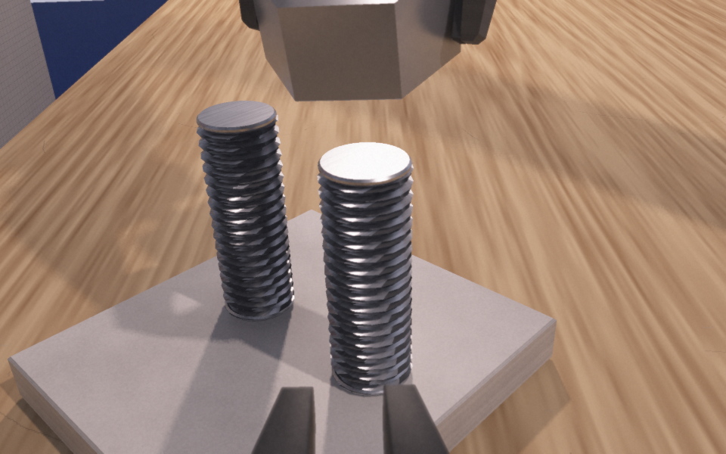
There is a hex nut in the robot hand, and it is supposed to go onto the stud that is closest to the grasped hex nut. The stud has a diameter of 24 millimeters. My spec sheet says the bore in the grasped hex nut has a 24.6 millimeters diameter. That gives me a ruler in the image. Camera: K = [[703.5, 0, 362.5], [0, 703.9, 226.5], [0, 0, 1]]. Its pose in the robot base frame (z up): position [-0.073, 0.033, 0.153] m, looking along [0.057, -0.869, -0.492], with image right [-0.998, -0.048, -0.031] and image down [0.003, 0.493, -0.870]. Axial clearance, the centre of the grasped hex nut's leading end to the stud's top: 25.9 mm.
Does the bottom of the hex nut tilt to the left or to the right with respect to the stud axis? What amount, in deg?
Right, 4°
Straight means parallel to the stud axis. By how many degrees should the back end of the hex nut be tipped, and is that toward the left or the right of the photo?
4°, toward the right.
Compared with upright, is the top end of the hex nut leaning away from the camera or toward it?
toward
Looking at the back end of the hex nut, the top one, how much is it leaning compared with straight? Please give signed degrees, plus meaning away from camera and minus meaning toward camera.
-11°
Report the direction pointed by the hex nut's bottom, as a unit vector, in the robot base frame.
[-0.07, -0.19, -0.98]
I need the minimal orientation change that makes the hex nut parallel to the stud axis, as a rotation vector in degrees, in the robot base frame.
[11, -4, 0]
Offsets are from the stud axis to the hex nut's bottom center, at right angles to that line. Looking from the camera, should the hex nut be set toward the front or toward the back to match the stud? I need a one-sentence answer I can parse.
It should be set toward the back.
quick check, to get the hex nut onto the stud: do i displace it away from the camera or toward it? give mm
away from the camera, 1 mm
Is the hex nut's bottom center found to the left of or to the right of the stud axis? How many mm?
0 mm
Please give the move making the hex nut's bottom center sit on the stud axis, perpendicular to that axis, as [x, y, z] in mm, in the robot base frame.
[0.0, -1.5, 0.0]
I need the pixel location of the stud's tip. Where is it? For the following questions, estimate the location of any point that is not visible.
(364, 159)
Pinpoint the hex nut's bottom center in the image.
(361, 56)
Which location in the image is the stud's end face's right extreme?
(409, 158)
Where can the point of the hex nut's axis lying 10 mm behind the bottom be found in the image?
(356, 13)
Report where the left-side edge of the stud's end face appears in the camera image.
(320, 161)
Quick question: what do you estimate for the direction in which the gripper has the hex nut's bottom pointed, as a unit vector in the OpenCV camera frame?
[0.11, 0.76, 0.65]
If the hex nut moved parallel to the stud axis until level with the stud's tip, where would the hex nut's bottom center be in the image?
(364, 162)
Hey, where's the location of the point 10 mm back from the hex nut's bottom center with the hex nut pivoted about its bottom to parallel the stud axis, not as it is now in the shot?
(359, 10)
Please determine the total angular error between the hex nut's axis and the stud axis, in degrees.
12°
